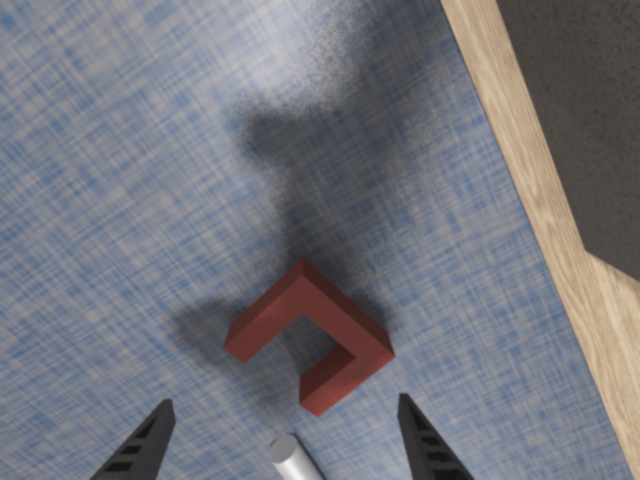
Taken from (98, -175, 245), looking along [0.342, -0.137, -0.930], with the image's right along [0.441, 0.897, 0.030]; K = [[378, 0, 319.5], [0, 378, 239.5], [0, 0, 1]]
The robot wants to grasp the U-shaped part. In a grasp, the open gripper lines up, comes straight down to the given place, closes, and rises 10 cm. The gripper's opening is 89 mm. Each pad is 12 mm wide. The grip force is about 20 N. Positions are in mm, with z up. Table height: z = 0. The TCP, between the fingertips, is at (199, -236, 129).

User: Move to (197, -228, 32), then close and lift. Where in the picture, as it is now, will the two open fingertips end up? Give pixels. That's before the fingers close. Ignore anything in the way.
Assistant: (233, 283) and (374, 280)

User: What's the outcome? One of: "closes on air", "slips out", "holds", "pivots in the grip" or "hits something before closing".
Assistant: closes on air
